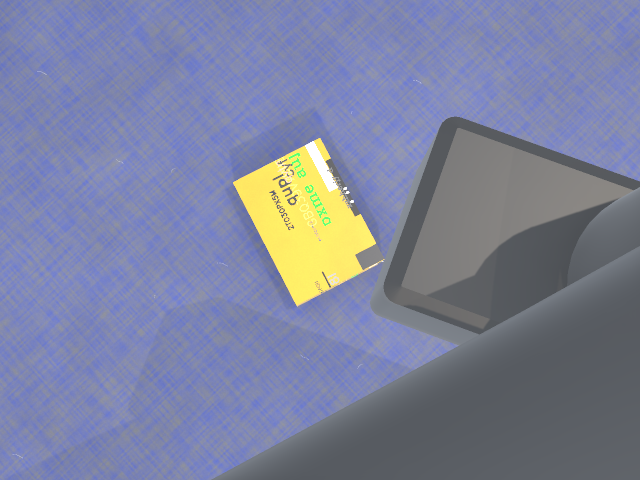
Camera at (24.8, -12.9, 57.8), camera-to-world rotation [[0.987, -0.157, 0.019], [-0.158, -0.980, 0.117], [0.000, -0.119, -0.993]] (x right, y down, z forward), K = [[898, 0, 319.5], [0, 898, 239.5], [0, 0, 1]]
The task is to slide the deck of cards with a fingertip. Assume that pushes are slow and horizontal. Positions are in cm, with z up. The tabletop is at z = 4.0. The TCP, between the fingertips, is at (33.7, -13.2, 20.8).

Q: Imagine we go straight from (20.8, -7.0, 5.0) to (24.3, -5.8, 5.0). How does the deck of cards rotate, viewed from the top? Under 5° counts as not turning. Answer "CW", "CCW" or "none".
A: none
